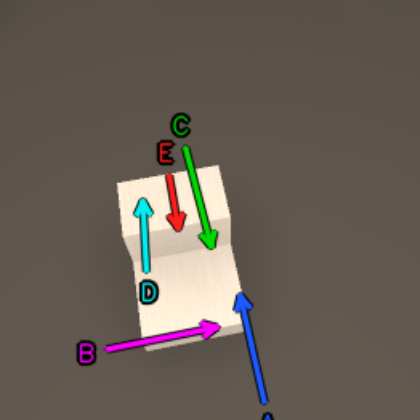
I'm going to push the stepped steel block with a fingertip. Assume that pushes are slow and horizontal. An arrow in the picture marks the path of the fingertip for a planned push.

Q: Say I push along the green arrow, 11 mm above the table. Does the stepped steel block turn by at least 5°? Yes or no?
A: Yes
